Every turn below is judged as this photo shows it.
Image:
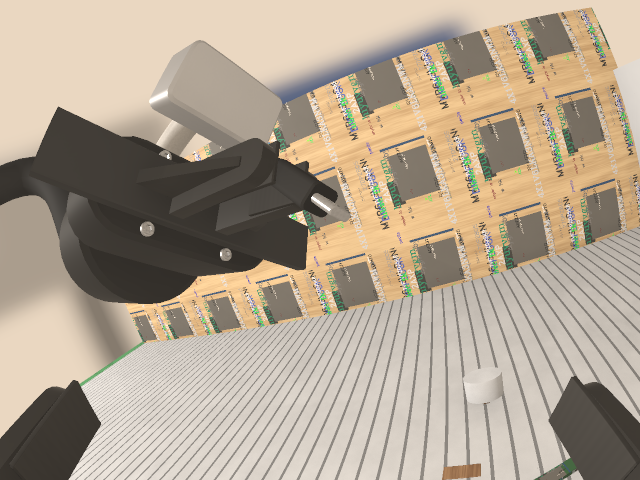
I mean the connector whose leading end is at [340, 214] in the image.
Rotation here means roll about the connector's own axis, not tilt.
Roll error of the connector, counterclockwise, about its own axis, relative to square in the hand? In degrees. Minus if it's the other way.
1
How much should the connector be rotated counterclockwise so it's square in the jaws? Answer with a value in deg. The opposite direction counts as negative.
-1
